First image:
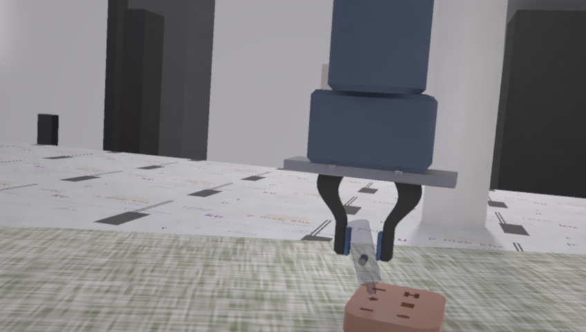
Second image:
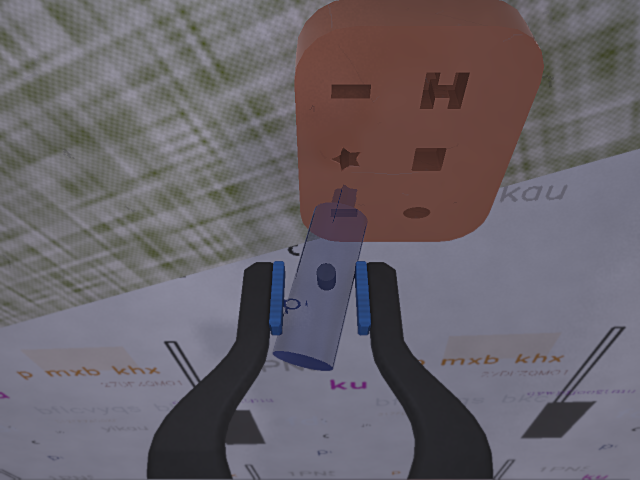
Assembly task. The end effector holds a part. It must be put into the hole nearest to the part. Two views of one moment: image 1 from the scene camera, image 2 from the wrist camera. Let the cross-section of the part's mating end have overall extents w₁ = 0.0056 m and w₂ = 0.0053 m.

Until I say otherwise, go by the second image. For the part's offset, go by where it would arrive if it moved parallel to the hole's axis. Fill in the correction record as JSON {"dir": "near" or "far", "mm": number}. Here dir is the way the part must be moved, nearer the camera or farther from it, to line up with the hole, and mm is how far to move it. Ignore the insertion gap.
{"dir": "near", "mm": 5}
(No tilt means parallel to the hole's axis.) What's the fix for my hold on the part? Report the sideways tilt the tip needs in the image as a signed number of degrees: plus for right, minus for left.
-14.9°
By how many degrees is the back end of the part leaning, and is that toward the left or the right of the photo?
14.9°, toward the left.
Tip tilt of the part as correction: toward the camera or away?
As correction, the tip should be tilted 11.9° away from the camera.
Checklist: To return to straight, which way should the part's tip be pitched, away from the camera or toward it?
The tip should be pitched 11.9° away from the camera.
